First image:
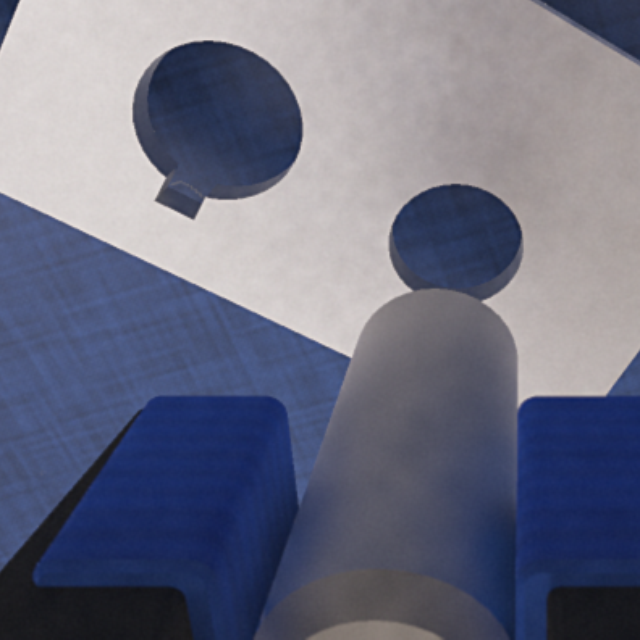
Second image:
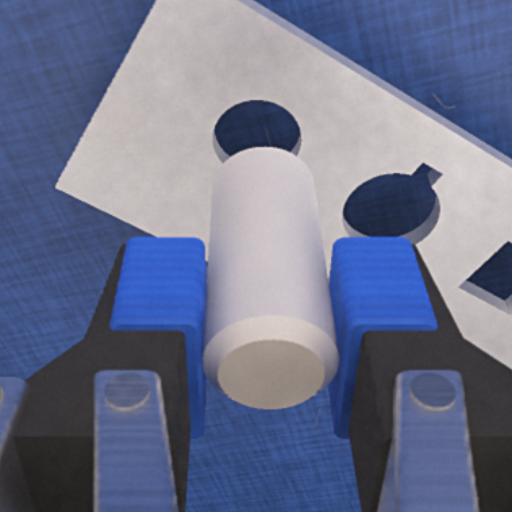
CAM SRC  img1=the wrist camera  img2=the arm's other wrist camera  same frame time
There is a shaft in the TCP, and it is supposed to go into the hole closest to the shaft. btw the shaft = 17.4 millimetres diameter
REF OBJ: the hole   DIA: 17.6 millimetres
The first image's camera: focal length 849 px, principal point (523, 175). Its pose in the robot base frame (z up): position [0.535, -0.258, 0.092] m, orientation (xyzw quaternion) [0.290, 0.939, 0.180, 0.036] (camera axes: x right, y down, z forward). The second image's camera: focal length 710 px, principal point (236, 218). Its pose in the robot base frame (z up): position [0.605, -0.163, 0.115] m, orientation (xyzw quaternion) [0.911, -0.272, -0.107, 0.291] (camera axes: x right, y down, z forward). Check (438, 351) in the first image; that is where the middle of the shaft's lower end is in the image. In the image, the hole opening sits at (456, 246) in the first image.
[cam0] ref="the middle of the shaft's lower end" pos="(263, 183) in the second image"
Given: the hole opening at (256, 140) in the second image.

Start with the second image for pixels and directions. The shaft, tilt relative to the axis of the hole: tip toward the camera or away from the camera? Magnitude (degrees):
2° toward

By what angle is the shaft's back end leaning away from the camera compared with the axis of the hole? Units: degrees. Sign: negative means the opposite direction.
2

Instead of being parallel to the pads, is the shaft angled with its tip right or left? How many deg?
0°

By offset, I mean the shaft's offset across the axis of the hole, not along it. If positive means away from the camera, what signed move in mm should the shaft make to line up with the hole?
+3.0 mm

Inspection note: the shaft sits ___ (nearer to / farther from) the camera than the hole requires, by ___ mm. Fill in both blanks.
Nearer to, 3.0 mm

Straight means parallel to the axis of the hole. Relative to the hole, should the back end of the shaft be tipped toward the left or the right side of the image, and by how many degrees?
Toward the left side, 2 degrees
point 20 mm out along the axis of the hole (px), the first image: (449, 327)
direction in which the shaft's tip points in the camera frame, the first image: [-0.01, -0.33, 0.94]
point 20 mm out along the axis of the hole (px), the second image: (255, 197)
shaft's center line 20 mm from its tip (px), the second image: (266, 260)
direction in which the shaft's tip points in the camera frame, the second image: [0.01, -0.61, 0.79]
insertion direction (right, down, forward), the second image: [0.04, -0.59, 0.81]
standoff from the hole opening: 20.2 mm
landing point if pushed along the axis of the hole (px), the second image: (263, 126)
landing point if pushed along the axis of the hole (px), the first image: (447, 267)

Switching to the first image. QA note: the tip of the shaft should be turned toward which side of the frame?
Left

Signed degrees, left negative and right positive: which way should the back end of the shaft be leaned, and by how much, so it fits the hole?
+2°

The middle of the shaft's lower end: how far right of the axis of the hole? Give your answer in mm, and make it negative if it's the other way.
-0.9
